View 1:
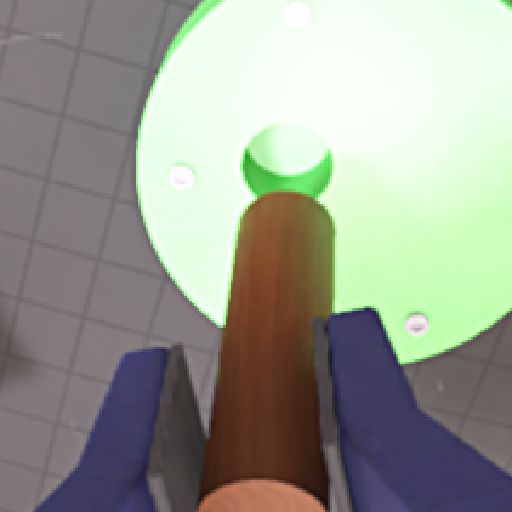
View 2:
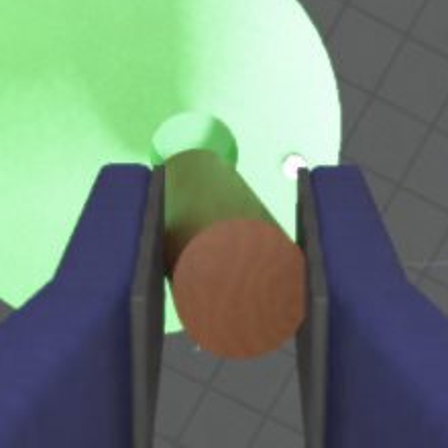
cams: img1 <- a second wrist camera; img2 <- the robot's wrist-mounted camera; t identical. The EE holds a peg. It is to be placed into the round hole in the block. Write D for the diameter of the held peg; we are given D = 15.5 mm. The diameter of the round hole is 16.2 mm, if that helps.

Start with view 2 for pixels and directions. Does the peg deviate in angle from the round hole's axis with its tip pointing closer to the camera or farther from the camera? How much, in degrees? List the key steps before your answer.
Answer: Tip at (196,196)
50 mm back along its center line: (231,266)
If it were straight, that would be at (202,331)
The difference has a component of 60.6 px closer to the camera
At about 8.02 px/mm, that's 60.6 / 8.02 = 7.6 mm
Its back end leans asin(7.6 / 50) = 9° that way, so its tip points farther from the camera
Answer: 9° farther
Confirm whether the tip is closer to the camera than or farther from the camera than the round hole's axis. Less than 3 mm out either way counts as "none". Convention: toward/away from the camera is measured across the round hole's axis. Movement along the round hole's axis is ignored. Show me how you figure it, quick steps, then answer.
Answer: View 2: tip at (196,196), round hole at (194,154)
View 1: tip at (286,232), round hole at (287,166)
Let g be the gap along the axis, d the offset away from view 2's camera, and s the offset to the right in view 2
s ≈ 0.1 mm
In view 2 it looks 6.7 mm out along the axis: 0.28 g + 0.96 d = 6.7
In view 1 it looks 10.3 mm out along the axis: 0.37 g - 0.89 d + 0.25 s = 10.3
Solving: g = 26.2 mm, d = -0.7 mm
Answer: none
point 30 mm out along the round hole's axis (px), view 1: (285,239)
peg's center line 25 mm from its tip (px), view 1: (278,334)
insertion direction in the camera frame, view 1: [0.02, -0.32, 0.95]
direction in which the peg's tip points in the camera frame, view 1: [0.06, -0.48, 0.88]
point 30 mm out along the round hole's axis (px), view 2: (196,209)
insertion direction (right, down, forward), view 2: [-0.05, -0.12, 0.99]
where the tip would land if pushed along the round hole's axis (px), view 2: (194,150)
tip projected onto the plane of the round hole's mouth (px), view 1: (287,170)
